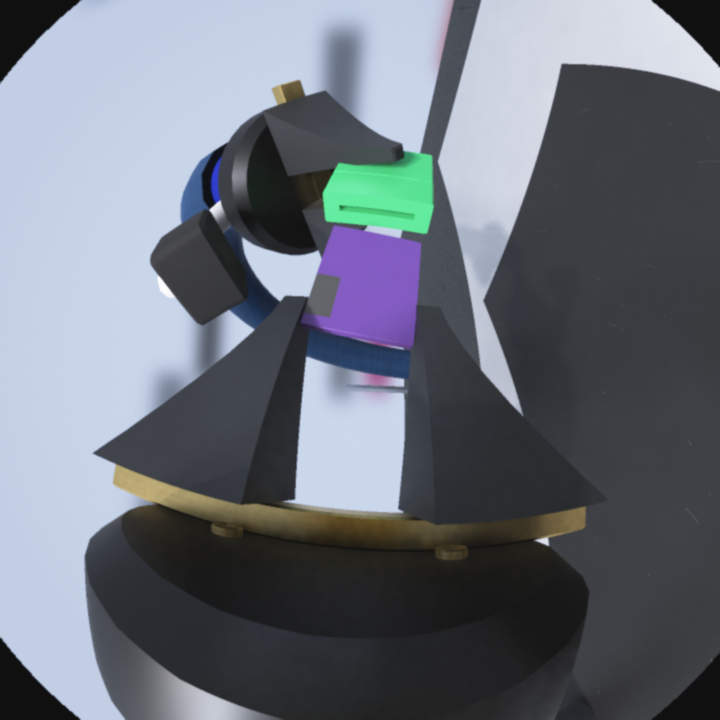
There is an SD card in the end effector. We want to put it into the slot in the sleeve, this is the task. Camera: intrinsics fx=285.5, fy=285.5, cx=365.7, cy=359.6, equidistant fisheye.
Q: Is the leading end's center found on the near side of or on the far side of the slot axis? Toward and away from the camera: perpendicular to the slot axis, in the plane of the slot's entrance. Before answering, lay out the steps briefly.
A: Leading end at (377, 235), slot at (376, 211)
Gap along the axis ≈ 16.1 mm
Pushed straight in, it lands at (384, 203)
Its miss has a component of 9.6 px to the near side
Scale that way ≈ 2.48 px/mm
Offset = 9.6 / 2.48 = 3.9 mm
So: near side

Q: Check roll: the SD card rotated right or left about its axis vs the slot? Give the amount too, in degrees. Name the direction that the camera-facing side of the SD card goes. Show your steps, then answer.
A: Across its leading end, its midline runs from (334, 227) to (420, 245)
Matched to the slot, that would run from (334, 230) to (421, 242)
So it's rolled about 5° right
So: right, 5°

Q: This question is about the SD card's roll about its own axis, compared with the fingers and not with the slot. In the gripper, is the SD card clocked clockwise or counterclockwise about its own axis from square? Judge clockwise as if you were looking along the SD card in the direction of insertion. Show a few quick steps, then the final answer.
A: Across its leading end, its midline runs from (334, 227) to (420, 245)
Square in the fingers, that would run from (334, 230) to (420, 242)
So it's rolled about 5° clockwise
So: clockwise

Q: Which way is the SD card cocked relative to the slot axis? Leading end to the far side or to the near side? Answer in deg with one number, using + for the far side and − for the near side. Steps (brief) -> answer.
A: Leading end at (377, 235)
30 mm back along its center line: (358, 328)
If it were straight, that would be at (358, 328)
The difference has a component of 0.0 px to the near side
At about 2.32 px/mm, that's 0.0 / 2.32 = 0.0 mm
Its back end leans asin(0.0 / 30) = 0° that way
So: 0
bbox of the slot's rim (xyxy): [339, 205, 415, 220]
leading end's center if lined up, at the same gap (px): (369, 244)
